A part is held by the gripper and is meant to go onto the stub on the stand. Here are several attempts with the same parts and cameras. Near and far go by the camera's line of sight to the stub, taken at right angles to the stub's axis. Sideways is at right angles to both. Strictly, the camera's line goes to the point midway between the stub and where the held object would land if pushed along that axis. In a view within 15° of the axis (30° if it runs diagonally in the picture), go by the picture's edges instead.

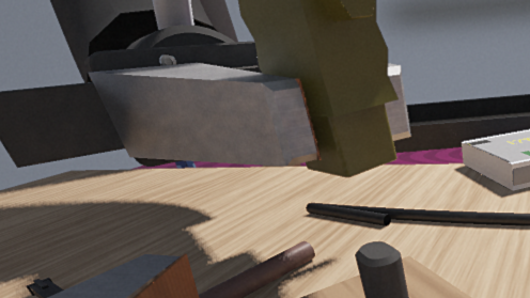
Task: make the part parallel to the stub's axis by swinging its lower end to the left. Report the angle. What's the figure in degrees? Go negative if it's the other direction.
+3

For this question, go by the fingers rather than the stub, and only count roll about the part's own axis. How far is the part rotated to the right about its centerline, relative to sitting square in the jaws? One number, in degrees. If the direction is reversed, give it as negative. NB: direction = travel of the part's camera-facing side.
+5

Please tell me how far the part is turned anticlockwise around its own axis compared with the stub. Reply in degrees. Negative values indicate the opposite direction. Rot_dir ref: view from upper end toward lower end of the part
+11
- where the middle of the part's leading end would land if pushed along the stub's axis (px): (371, 251)

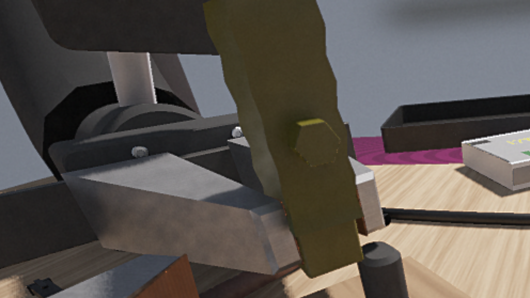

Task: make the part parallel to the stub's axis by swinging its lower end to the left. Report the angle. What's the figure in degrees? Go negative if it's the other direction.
-1

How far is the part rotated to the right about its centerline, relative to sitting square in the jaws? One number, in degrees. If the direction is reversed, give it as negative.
-11

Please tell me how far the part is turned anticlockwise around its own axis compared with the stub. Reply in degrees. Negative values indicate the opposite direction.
0
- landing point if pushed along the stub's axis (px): (325, 257)

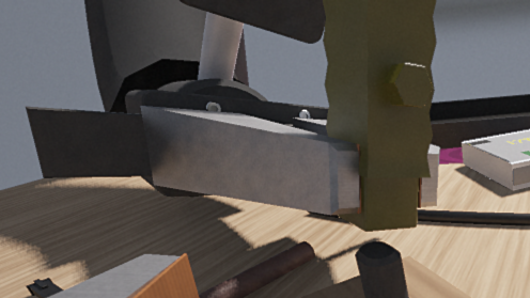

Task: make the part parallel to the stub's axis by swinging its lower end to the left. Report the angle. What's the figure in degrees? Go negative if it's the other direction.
-12

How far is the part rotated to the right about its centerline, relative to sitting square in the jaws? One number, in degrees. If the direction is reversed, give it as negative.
-7

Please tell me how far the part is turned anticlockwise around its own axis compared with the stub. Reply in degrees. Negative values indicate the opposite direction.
0
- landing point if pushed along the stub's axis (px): (382, 248)

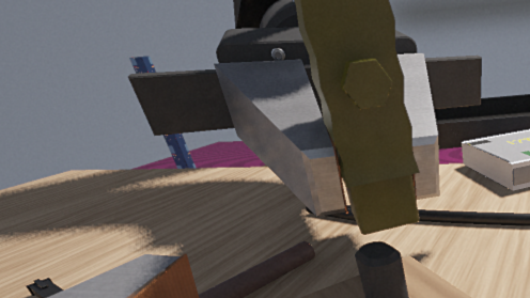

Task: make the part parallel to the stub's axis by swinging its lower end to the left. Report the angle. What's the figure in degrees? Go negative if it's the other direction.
+1

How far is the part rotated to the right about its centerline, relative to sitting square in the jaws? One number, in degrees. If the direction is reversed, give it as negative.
0

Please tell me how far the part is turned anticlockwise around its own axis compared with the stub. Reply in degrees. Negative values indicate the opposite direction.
-15
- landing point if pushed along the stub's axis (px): (390, 249)

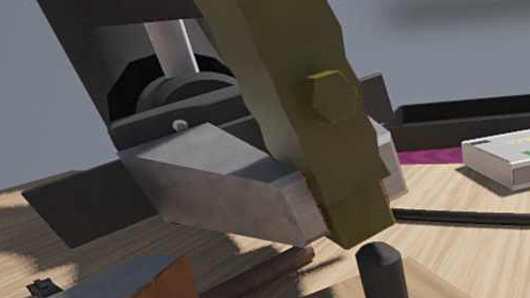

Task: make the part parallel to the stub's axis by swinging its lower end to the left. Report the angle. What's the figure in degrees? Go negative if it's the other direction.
+8

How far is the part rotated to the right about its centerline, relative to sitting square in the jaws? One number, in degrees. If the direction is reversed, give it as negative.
0

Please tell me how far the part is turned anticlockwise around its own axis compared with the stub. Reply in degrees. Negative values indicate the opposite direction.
+4
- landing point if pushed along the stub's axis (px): (361, 255)

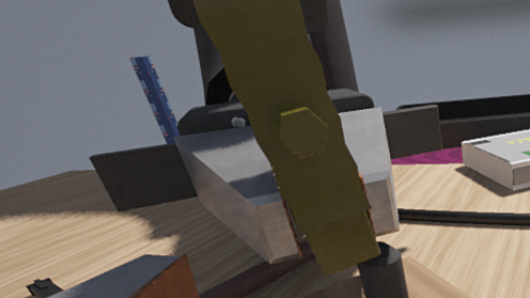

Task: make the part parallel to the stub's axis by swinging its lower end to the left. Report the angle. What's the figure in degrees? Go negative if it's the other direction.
+7

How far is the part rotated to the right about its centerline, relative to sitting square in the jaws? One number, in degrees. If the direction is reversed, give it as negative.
+1

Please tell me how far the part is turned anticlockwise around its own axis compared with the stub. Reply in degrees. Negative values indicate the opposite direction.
-9
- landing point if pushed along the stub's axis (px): (347, 260)

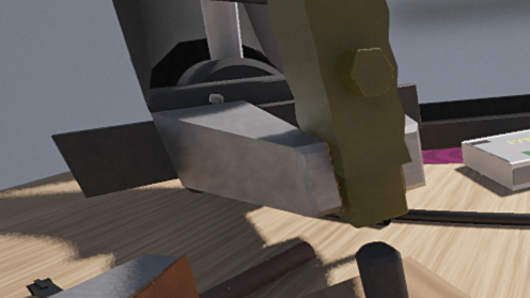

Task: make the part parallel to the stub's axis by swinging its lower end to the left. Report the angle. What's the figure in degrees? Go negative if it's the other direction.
0

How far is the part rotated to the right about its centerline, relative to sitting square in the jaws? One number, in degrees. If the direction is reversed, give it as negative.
0

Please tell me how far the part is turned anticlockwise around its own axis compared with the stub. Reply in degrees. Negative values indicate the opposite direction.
0
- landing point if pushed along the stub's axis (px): (376, 249)

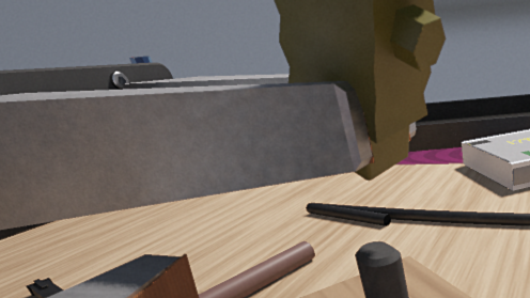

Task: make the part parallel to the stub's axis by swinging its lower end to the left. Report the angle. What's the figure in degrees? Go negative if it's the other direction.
-7

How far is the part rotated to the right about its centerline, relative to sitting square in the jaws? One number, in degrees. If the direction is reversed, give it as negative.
-19

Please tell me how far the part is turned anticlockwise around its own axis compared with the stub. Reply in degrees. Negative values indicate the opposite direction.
+19
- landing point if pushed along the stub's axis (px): (381, 244)
